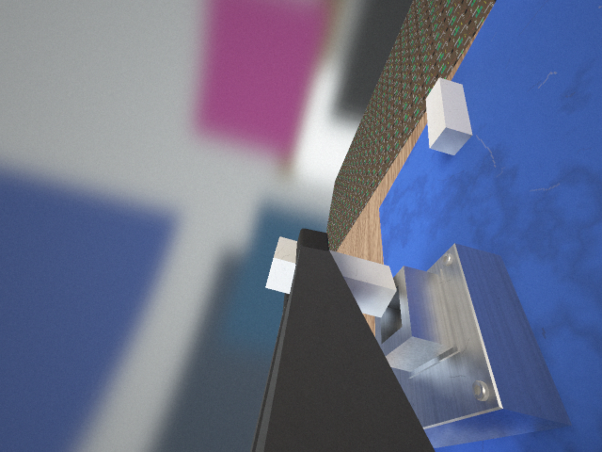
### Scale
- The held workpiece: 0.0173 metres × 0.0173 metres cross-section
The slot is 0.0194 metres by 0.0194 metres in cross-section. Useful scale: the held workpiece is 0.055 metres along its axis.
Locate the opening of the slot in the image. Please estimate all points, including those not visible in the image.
(389, 314)
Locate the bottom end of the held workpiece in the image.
(385, 291)
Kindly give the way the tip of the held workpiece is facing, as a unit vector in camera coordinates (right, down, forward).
[0.96, 0.26, 0.05]
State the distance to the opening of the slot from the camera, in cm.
13.9 cm
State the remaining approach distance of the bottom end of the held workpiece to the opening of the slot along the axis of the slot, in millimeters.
1.3 mm
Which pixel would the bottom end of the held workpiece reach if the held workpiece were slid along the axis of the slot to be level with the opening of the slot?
(388, 292)
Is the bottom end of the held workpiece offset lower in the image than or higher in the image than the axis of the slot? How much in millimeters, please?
higher, 9.6 mm
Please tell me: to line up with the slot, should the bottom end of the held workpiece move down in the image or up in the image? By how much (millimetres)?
down, 9.6 mm
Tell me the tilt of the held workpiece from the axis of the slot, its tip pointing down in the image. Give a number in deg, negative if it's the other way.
+0.2
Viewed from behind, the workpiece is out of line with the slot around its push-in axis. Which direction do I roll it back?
Clockwise
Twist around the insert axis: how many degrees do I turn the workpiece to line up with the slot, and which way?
17.3°, clockwise
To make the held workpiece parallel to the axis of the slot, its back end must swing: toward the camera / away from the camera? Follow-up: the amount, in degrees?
toward, 0.1 deg
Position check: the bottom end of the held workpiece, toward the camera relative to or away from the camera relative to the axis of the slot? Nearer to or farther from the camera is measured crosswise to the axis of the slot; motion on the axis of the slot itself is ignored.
away
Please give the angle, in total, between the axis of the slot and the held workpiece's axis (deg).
0.2 deg
